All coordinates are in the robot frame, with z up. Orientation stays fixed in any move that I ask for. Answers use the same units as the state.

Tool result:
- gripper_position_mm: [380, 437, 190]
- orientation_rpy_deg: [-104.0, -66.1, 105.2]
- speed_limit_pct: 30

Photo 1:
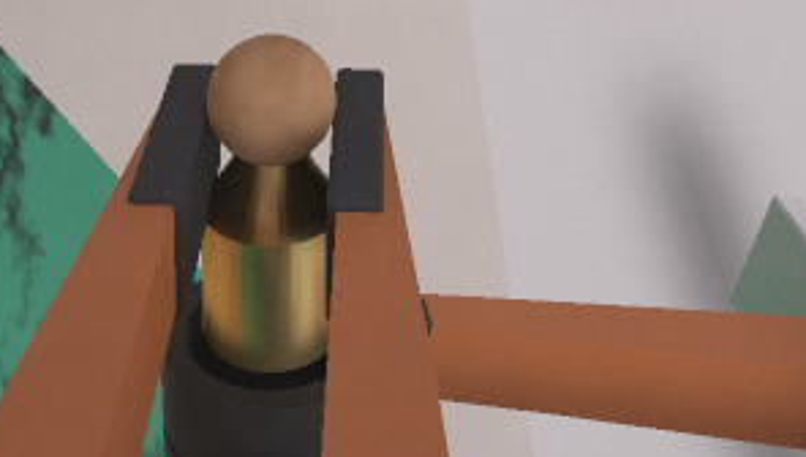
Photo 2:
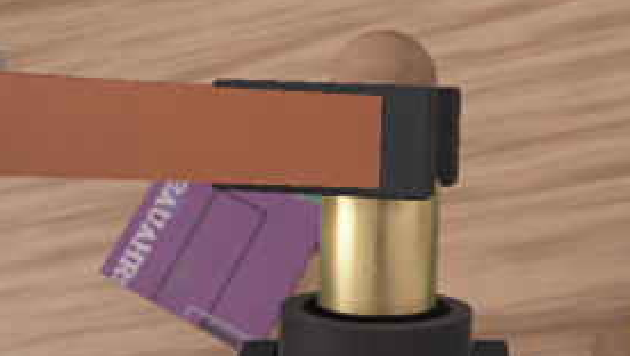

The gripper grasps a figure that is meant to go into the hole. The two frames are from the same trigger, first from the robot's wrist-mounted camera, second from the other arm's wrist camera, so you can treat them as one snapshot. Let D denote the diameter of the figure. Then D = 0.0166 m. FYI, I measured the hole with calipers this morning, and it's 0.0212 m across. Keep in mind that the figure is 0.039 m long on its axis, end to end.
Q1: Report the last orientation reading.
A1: [-104.0, -66.1, 105.2]
